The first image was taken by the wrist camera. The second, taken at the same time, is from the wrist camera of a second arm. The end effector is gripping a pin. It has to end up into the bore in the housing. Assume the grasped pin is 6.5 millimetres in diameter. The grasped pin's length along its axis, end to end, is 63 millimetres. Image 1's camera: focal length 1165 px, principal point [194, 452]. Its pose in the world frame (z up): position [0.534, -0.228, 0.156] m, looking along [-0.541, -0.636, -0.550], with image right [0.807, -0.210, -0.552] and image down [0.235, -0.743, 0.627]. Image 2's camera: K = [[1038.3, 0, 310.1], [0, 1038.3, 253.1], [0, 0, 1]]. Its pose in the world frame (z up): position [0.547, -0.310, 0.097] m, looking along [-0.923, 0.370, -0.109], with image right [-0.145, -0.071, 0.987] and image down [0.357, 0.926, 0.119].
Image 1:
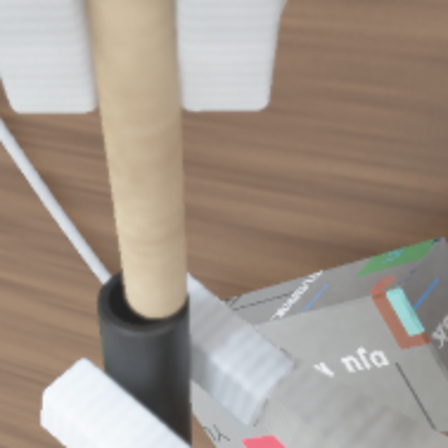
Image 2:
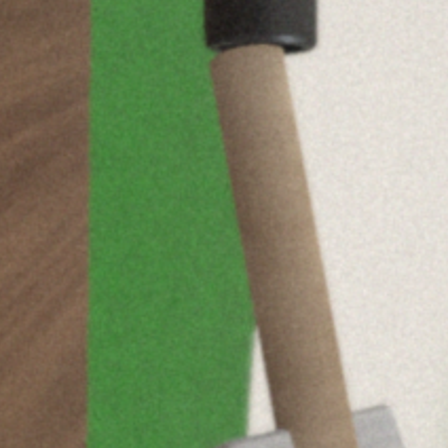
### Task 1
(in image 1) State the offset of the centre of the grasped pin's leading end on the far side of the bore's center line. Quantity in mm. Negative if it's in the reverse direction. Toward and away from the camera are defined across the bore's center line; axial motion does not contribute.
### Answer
0.2
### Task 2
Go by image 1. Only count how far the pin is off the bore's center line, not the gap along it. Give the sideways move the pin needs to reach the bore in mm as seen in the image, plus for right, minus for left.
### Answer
-1.5 mm
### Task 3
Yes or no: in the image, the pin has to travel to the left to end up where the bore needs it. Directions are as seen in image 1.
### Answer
Yes
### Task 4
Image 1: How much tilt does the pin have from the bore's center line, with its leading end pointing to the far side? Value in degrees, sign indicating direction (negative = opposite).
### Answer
14
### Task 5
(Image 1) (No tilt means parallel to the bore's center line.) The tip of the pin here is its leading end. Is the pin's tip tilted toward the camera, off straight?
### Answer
No.
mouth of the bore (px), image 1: [142, 298]
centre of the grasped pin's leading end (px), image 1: [156, 290]
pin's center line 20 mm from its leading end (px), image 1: [147, 184]
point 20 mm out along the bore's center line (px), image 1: [133, 153]
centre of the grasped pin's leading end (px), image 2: [246, 58]
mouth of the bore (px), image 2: [261, 48]
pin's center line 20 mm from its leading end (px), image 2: [288, 287]
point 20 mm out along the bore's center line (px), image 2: [261, 280]
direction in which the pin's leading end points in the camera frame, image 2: [-0.18, -0.98, 0.11]
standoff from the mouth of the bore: 0.9 mm
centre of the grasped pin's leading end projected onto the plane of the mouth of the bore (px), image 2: [246, 47]
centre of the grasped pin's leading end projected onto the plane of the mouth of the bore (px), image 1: [157, 296]
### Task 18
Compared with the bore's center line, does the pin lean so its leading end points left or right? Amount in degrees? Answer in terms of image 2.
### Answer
left, 10°
